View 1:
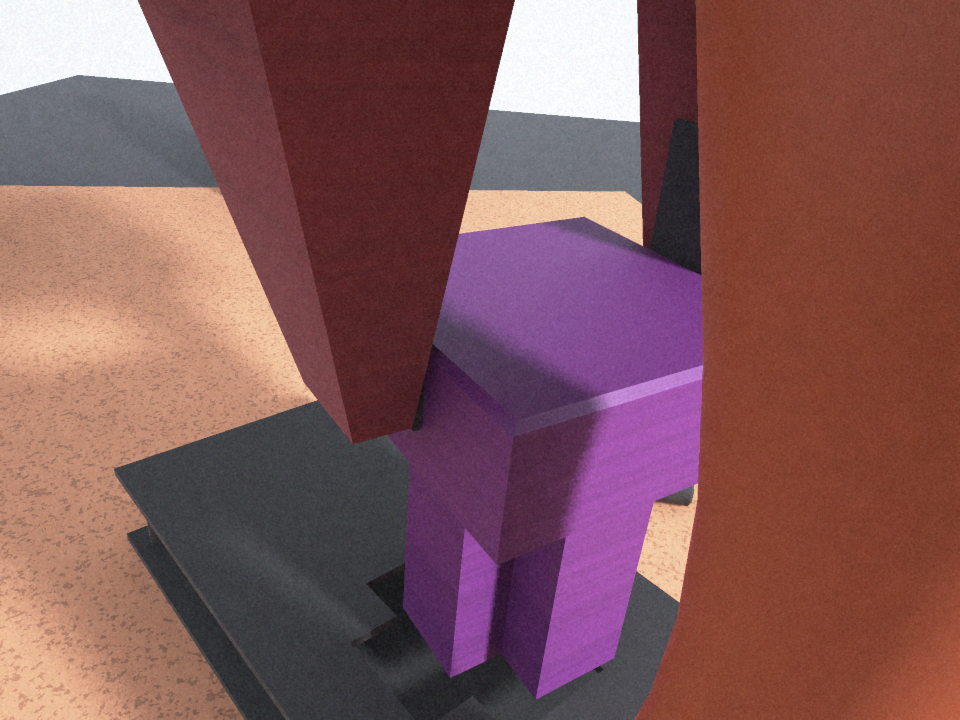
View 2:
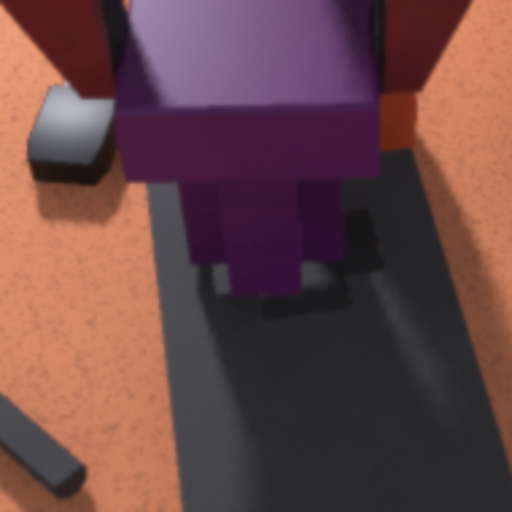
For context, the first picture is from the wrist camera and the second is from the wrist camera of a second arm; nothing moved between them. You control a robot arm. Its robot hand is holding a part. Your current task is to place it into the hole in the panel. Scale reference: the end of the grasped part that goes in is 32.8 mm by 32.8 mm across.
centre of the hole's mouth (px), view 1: (478, 624)
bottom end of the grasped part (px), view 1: (512, 607)
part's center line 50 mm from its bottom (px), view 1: (553, 338)
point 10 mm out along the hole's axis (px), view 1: (483, 578)
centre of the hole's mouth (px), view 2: (295, 250)
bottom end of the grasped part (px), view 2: (268, 241)
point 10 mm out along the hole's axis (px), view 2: (293, 218)
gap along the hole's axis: 0.0018 m
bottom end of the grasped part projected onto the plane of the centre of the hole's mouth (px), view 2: (268, 247)
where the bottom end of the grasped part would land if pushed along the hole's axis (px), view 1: (511, 614)
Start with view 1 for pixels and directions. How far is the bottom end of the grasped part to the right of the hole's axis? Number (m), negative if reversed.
0.0052
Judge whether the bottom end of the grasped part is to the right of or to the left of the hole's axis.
right
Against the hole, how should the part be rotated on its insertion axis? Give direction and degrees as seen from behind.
Anticlockwise 9°
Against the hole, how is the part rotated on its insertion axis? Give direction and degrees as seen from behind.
Clockwise 9°
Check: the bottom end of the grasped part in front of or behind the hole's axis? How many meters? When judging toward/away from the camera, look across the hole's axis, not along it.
behind, 0.0029 m
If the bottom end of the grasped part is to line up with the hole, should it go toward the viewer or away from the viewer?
toward
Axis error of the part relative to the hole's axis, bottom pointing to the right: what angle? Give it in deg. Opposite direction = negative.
-1
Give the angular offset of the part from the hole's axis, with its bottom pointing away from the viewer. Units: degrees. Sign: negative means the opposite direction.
1
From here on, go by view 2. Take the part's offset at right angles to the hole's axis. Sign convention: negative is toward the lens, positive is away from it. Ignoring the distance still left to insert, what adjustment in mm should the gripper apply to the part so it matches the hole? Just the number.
-1.3
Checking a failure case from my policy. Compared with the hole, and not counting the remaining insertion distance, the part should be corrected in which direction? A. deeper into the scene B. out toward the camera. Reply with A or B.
B
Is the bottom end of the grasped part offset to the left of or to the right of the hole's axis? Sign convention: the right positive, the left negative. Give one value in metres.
-0.0058
